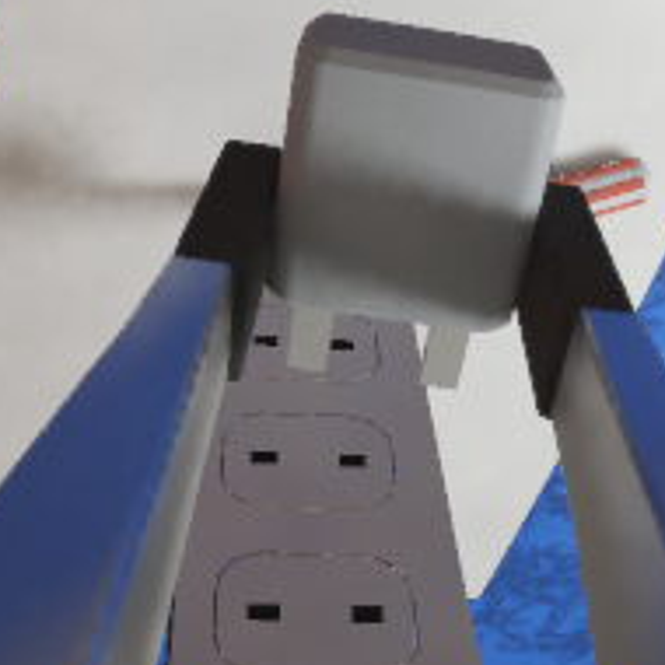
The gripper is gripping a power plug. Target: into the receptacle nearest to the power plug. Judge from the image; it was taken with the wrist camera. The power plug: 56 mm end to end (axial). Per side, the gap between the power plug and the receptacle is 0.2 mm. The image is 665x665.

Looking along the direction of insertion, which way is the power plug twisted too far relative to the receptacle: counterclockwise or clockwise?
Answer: clockwise

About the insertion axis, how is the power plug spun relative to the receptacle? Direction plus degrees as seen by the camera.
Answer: CW 7°

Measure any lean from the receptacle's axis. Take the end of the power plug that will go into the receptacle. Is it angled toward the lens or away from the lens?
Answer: Toward the lens

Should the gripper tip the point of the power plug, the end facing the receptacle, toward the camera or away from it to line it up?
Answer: Away from it

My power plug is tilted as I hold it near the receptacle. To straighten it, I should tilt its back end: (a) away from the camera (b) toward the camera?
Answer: b

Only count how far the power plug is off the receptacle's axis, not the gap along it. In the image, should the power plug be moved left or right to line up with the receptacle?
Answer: Left

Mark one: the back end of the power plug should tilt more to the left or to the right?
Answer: left

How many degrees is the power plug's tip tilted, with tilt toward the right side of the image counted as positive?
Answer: -2°
